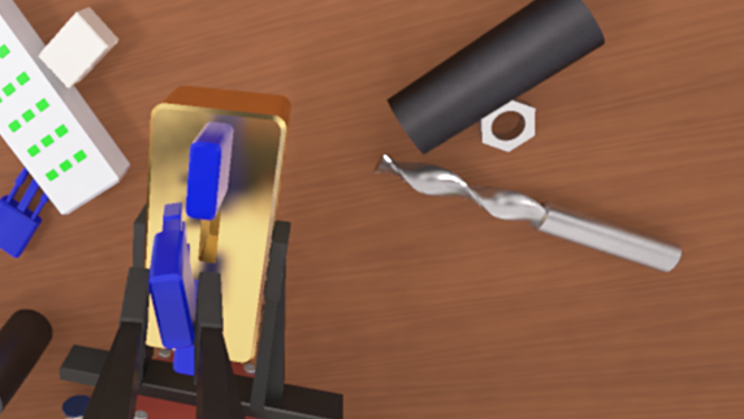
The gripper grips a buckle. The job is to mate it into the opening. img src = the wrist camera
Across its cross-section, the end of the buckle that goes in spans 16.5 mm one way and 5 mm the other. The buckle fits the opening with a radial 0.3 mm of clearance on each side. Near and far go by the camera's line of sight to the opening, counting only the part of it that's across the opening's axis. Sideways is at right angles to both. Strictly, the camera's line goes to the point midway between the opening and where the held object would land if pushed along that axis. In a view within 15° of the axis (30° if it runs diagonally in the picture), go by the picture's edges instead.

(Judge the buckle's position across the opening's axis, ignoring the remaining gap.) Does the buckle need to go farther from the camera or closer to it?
Farther from the camera, by 2.9 mm.
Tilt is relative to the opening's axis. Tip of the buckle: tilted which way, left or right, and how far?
11.5° to the left
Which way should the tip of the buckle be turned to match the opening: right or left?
Right
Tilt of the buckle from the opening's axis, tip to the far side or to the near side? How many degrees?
Near side, 0.6°
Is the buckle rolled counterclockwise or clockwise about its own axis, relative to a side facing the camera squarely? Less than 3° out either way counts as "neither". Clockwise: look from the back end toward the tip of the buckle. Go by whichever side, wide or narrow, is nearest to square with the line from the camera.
Counterclockwise
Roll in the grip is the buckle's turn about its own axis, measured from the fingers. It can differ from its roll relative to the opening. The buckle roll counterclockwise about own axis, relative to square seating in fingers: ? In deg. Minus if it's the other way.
13.2
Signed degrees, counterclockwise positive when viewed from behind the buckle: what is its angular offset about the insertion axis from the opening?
+13.2
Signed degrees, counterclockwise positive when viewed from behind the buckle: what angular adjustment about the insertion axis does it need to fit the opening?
-13.2
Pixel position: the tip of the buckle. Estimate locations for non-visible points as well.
(177, 226)
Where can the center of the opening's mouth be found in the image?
(209, 236)
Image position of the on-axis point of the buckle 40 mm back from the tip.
(172, 306)
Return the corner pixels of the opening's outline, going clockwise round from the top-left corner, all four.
(202, 208), (221, 211), (215, 263), (197, 260)
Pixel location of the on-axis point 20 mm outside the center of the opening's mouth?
(196, 265)
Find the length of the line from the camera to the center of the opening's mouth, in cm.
19.5 cm
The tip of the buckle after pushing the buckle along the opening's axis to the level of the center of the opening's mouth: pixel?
(184, 214)
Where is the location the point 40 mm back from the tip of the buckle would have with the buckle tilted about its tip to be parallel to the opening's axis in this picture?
(141, 291)
